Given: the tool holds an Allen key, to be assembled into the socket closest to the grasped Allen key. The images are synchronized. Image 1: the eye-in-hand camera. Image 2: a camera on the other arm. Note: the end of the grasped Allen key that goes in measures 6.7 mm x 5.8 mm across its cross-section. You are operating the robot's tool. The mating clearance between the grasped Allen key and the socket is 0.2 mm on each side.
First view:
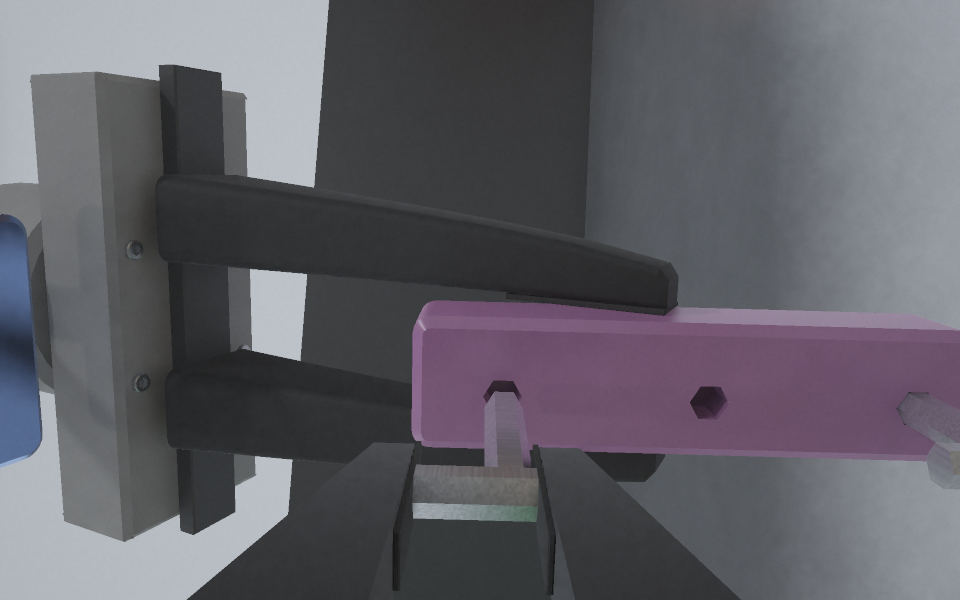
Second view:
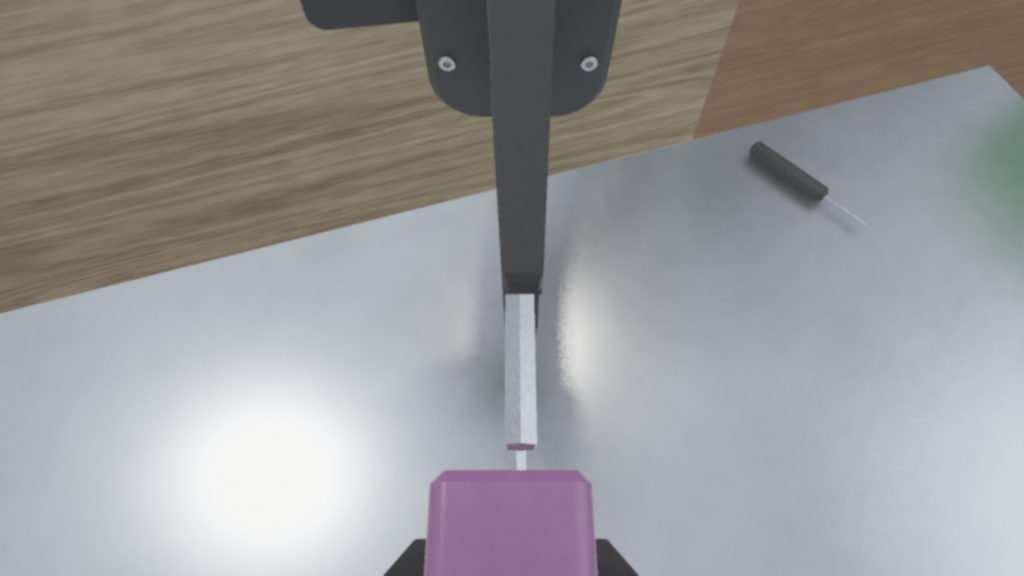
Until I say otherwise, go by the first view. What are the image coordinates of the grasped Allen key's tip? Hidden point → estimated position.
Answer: (503, 407)
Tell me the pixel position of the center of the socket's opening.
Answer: (502, 397)
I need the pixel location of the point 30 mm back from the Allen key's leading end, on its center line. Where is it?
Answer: (509, 478)
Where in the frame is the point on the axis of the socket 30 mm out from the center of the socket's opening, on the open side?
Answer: (507, 461)
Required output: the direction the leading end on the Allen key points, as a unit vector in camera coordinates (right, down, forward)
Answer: [0.01, -0.17, 0.98]
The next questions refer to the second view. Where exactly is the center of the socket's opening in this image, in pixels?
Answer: (521, 481)
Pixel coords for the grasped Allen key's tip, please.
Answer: (520, 448)
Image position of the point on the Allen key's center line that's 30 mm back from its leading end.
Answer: (519, 298)
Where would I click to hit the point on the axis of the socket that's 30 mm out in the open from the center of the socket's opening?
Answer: (519, 324)
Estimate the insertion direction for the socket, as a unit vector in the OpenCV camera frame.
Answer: [0.00, 0.90, -0.43]
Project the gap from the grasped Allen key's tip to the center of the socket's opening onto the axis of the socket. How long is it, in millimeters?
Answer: 6 mm
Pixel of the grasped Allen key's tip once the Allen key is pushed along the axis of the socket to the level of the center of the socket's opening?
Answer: (521, 481)
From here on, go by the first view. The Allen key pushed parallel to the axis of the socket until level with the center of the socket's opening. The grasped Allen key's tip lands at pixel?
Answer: (502, 397)
